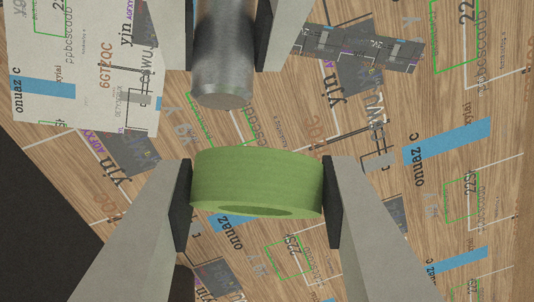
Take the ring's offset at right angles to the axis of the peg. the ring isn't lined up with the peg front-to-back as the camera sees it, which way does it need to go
back, away from the camera
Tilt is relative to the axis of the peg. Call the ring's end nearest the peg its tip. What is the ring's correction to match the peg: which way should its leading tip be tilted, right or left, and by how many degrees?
Left, 4 degrees
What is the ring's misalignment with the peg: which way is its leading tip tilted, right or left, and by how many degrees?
Right, 4 degrees
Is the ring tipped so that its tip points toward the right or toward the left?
Its tip points toward the right.
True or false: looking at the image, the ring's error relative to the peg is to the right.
True
